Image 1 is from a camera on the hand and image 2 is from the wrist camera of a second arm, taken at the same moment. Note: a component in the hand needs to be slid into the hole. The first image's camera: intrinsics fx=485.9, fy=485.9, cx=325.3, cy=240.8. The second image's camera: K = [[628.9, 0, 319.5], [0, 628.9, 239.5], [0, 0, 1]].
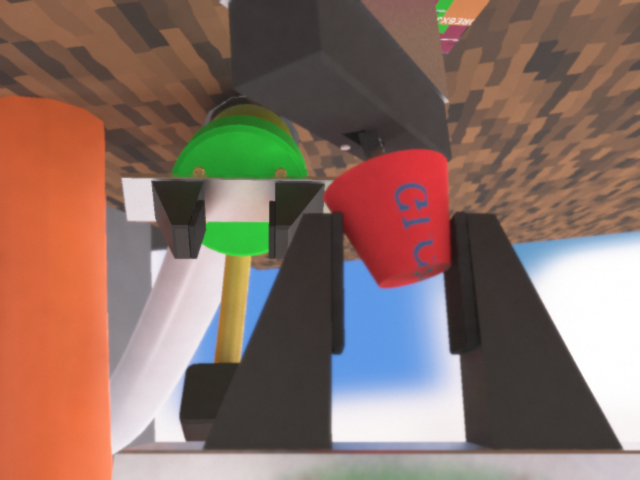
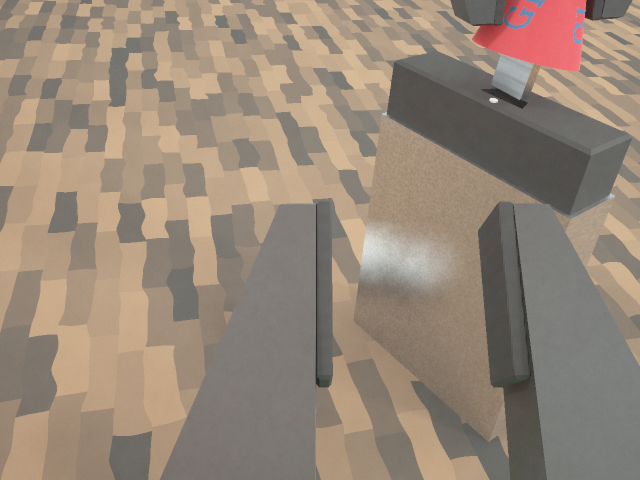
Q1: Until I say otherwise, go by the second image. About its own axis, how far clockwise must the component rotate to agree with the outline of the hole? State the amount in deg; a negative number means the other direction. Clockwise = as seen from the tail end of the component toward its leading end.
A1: -16.8

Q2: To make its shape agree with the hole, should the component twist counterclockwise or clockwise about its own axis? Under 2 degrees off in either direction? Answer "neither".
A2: counterclockwise

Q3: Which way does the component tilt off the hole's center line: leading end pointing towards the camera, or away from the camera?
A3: towards

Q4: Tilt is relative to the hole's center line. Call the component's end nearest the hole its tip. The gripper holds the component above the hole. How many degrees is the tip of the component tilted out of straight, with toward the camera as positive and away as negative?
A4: +10.5°

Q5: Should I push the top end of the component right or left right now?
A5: Left

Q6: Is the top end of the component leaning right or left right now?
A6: Right

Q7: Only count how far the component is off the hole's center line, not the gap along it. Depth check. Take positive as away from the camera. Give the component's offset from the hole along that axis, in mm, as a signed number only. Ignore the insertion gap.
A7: +1

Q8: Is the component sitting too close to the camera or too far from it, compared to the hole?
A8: Too far

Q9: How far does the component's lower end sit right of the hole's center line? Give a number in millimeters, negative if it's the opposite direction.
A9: 1

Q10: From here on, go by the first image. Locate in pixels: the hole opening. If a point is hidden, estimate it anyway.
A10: (365, 140)

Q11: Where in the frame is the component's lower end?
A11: (371, 142)

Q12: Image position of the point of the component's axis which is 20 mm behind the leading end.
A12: (398, 227)

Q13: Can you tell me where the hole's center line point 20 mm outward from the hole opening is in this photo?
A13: (375, 230)

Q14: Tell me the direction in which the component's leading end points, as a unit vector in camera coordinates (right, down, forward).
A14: [-0.25, -0.92, 0.30]

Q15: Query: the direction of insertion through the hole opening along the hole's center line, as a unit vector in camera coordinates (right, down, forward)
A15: [-0.09, -0.98, 0.18]

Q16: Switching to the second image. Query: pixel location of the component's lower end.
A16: (510, 93)

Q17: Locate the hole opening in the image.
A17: (506, 97)

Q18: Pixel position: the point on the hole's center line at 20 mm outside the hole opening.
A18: (526, 17)

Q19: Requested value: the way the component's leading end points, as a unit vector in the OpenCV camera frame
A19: [-0.21, 0.86, 0.46]

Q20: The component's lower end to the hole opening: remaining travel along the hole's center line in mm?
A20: 1 mm

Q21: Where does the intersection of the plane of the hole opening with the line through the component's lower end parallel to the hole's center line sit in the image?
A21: (509, 96)

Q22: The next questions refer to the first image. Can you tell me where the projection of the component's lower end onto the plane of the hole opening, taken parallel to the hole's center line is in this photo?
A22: (371, 138)
